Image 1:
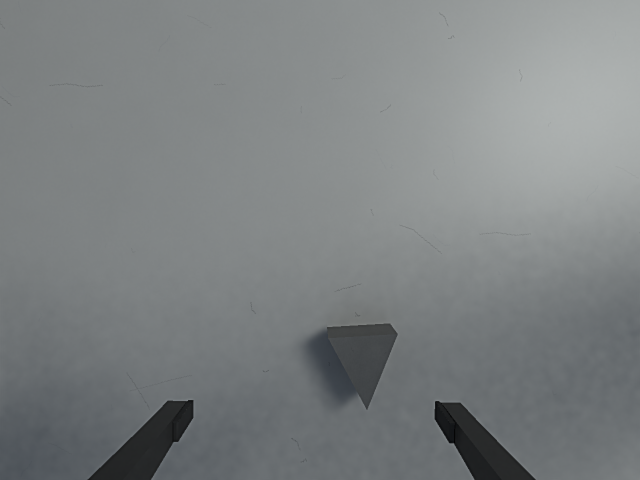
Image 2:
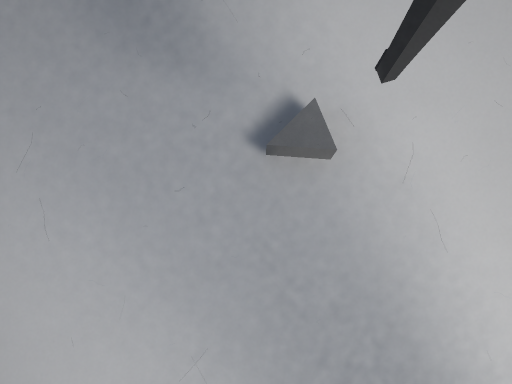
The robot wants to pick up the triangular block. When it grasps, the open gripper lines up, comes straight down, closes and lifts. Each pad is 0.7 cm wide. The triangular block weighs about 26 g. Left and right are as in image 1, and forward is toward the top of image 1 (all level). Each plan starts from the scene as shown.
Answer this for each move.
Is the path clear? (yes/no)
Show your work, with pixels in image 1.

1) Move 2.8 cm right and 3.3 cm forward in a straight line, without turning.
Path of the gripper's tip: [314, 409] to [393, 316]
Height above the table: 13.9 cm to 13.9 cm
Nothing is in the way.
Answer: yes

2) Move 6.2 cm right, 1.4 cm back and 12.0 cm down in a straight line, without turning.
Path of the gripper's tip: [314, 409] to [411, 348]
Height above the table: 13.9 cm to 1.9 cm
After 12.7 cm, a finger hits the triangular block at [336, 354].
Answer: no
